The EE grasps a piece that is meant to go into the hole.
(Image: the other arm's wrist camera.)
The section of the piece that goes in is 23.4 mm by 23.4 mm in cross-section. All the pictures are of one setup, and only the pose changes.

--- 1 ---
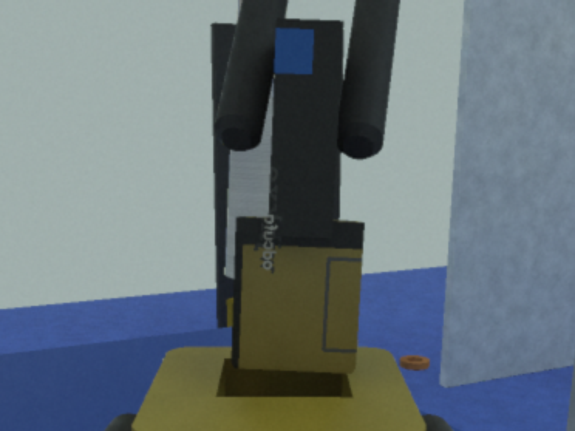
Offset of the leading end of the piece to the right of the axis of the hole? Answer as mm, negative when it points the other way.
1.7
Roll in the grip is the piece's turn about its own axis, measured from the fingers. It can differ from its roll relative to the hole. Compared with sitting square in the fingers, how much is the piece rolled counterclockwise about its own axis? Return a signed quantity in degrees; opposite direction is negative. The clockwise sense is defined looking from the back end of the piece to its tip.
8
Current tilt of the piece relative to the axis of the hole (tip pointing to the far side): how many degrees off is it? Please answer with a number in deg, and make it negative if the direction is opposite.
-6
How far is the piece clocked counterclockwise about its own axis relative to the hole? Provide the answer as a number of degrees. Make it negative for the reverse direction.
-1
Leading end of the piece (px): (292, 360)
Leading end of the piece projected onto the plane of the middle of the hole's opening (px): (292, 368)
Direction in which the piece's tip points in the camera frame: [-0.04, 0.98, 0.19]

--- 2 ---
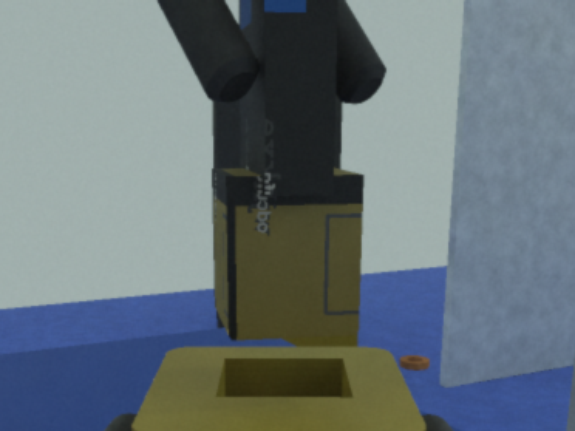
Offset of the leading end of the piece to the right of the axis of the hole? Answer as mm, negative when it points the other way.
-0.3
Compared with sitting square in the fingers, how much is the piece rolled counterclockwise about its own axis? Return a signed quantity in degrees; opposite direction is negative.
-31
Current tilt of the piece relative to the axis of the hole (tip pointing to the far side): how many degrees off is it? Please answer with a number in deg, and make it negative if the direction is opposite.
0
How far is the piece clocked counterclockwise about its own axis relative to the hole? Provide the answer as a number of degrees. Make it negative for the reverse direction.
10
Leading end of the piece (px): (282, 323)
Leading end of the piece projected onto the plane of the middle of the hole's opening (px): (282, 379)
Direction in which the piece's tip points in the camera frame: [0.00, 0.96, 0.30]

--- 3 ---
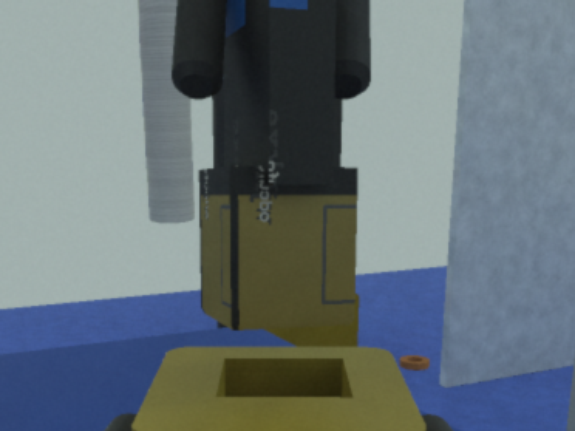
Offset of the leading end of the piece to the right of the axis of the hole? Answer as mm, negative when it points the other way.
-1.9
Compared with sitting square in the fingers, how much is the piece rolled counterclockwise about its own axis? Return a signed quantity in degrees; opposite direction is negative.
20
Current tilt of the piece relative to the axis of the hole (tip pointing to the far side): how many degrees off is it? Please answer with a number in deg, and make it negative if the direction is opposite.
-5
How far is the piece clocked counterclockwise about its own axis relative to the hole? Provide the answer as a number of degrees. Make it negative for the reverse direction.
18
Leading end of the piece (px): (274, 318)
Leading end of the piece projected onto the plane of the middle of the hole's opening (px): (274, 376)
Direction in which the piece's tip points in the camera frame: [0.00, 0.98, 0.21]

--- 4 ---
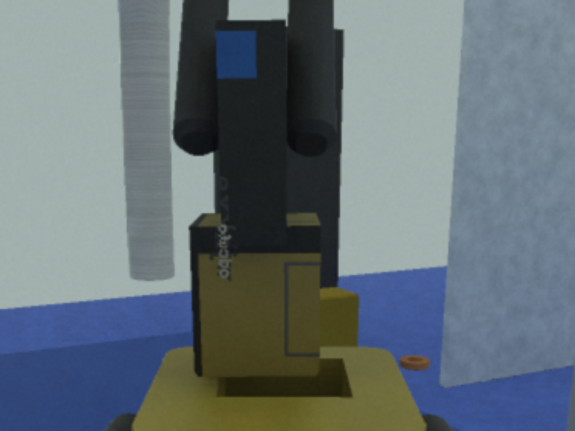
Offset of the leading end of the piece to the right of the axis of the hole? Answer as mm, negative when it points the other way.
-5.0
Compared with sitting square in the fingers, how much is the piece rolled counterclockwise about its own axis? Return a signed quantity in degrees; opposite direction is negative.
0
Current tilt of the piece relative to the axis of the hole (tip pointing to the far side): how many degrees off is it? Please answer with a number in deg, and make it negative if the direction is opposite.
-1
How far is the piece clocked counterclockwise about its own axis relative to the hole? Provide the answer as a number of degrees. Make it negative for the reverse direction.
0
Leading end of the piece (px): (258, 360)
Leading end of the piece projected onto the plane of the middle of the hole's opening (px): (258, 369)
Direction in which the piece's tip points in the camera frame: [0.01, 0.96, 0.29]

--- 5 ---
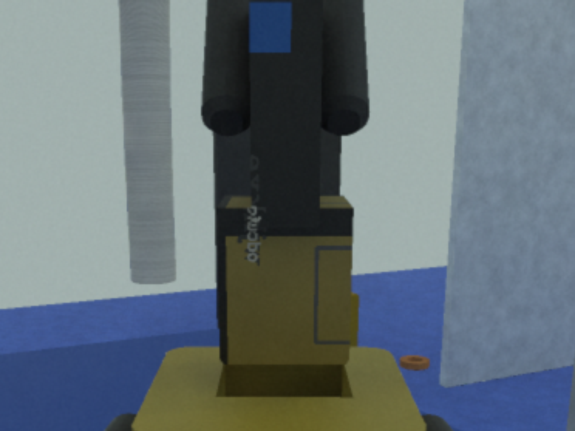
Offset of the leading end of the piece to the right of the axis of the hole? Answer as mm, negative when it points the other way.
0.0
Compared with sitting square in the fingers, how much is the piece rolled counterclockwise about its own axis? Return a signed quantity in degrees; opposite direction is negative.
0
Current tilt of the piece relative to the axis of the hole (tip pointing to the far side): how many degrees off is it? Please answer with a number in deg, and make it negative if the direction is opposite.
0
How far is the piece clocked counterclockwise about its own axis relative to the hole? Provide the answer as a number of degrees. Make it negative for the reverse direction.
0
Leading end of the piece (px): (284, 348)
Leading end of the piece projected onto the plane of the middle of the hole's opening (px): (283, 376)
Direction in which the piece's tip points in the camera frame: [0.00, 0.95, 0.30]

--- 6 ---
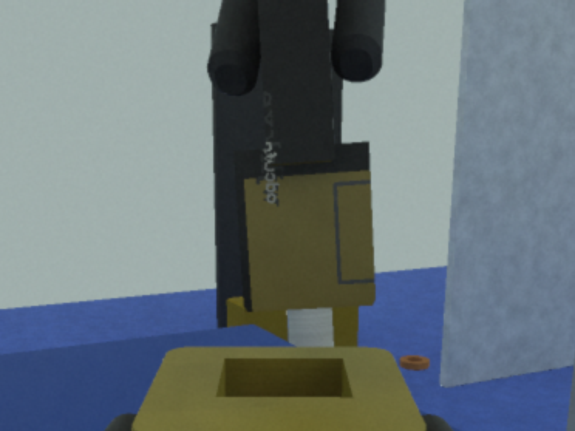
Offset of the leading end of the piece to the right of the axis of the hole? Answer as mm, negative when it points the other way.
5.3
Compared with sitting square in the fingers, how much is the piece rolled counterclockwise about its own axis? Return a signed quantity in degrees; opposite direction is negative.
9
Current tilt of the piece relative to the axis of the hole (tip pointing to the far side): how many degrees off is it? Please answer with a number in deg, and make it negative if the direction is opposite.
-9
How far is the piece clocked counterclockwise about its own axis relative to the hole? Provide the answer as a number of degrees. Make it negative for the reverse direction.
-4
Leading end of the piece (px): (311, 304)
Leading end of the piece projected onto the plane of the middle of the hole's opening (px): (310, 376)
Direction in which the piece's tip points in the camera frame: [0.06, 0.99, 0.14]

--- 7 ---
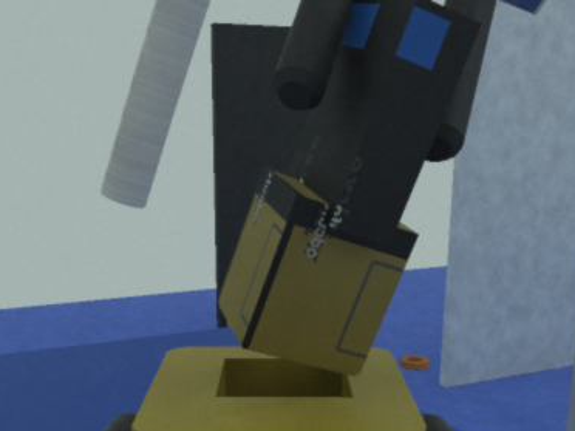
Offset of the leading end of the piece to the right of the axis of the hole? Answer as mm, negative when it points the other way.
-0.1
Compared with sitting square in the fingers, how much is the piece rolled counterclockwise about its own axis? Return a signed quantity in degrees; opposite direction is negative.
16
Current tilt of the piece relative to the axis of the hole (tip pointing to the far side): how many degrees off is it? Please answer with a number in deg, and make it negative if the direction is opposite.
2
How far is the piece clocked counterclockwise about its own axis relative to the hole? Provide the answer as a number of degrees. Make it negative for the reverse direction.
16
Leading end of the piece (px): (283, 339)
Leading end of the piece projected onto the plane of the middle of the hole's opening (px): (283, 380)
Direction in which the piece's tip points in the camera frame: [-0.34, 0.88, 0.32]

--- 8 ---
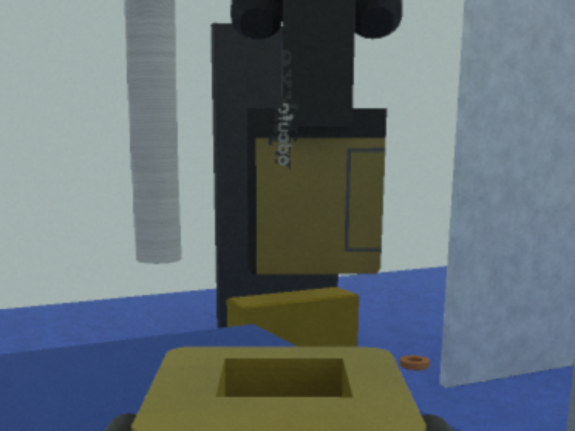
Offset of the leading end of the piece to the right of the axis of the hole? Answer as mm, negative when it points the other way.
5.2
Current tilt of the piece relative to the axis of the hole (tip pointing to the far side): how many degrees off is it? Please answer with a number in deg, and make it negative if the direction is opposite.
0
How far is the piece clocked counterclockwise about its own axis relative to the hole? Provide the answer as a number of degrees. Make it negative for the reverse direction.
0
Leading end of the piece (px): (311, 263)
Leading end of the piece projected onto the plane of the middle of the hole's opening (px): (310, 373)
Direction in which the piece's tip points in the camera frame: [0.00, 0.96, 0.29]
